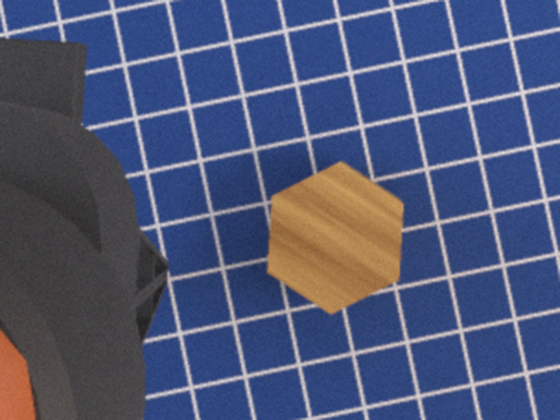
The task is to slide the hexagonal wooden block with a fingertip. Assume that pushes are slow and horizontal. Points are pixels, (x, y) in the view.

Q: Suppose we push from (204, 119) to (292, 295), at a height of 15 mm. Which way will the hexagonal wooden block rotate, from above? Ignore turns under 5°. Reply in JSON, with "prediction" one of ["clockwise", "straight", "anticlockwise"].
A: {"prediction": "anticlockwise"}
